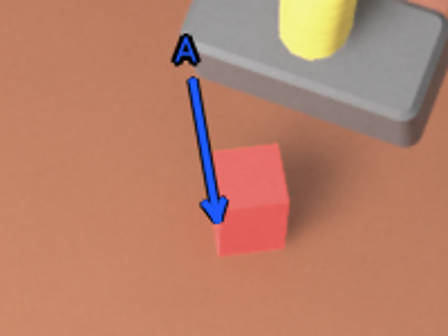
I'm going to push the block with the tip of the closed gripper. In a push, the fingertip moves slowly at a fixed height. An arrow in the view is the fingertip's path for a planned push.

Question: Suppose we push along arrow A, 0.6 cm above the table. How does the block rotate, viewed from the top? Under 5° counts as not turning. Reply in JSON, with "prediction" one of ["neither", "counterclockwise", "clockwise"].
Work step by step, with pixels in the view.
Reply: The push goes from [192, 80] to [217, 219].
In the view, it goes mostly down.
The center of mass is at [247, 201]. Projected to the push's height, it's at [246, 213].
The push's line passes left of the center of mass.
Pushing down, left of the center of mass, turns it counterclockwise.
Answer: {"prediction": "counterclockwise"}
